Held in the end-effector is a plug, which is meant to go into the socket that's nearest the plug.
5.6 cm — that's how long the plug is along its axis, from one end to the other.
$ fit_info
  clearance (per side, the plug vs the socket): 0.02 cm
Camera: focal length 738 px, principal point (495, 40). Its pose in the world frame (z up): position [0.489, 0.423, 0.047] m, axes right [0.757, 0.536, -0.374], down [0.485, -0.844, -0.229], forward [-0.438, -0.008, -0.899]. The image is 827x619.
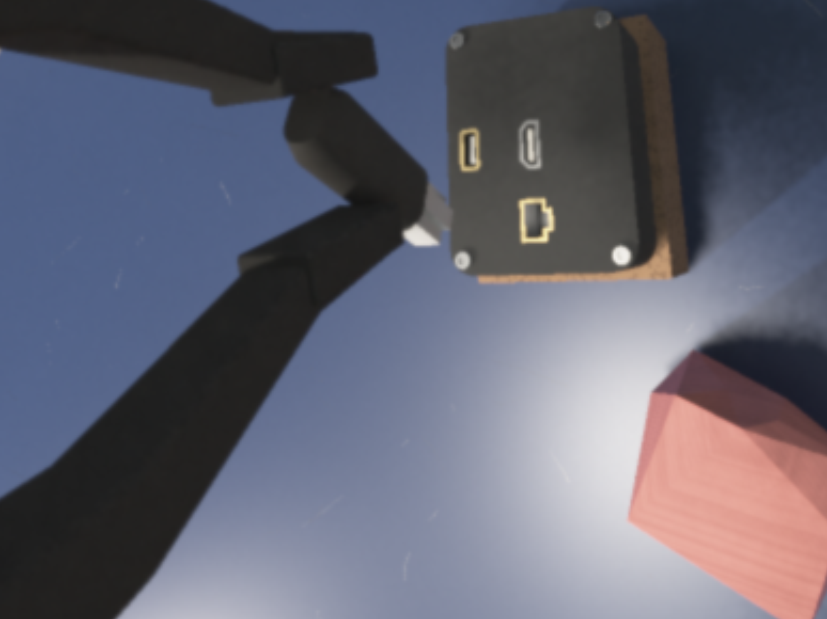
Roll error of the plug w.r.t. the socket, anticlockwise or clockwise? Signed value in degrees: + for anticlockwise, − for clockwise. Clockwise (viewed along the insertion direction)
0
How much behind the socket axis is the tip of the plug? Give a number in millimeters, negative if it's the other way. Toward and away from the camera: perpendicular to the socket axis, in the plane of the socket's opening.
-1
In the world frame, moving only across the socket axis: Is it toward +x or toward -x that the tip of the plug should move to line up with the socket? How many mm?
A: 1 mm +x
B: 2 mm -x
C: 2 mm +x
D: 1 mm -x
B
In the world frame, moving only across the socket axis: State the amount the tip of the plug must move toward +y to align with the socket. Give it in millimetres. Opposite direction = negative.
0
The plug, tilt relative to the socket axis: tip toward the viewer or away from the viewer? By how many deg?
0 deg
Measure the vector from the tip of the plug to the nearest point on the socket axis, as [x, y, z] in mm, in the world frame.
[-1.7, 0.3, 0.0]
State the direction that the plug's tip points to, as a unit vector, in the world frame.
[0.20, -0.28, -0.94]
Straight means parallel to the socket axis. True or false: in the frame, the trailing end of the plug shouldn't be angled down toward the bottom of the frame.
False
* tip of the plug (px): (431, 222)
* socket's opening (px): (533, 220)
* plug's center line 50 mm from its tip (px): (323, 127)
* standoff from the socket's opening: 79 mm
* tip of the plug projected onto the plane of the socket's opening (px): (537, 223)
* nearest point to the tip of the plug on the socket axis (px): (427, 217)
